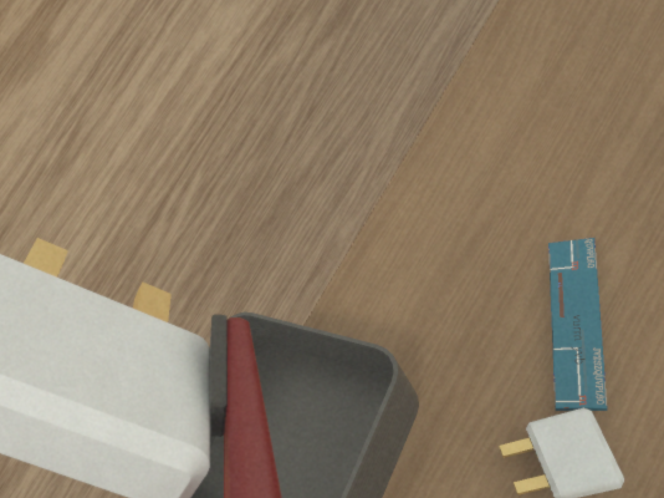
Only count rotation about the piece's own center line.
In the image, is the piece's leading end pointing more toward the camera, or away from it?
away
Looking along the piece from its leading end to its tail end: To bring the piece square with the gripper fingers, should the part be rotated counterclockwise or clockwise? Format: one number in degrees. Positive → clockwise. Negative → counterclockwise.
+24
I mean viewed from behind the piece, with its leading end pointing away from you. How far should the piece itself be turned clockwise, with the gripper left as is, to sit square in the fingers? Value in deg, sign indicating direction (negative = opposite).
-24
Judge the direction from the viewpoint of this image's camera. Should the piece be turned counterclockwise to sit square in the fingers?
yes
